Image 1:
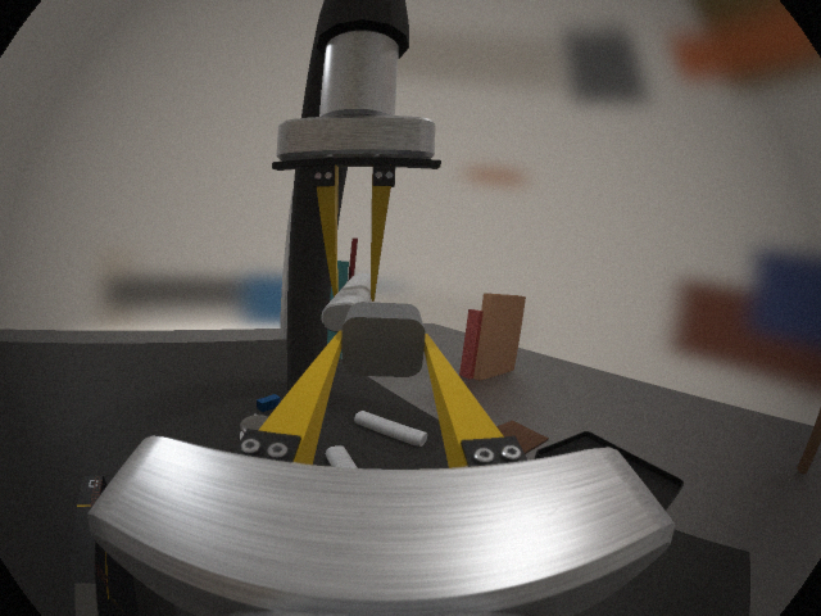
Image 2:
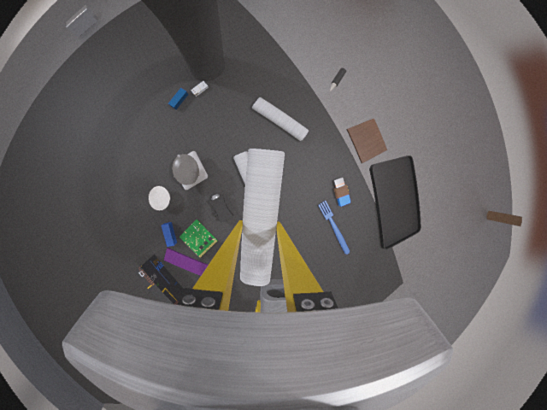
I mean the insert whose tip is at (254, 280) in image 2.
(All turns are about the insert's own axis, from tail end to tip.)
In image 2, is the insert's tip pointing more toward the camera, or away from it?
away
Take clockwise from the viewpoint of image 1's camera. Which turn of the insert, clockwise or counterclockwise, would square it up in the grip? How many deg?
clockwise, 9°
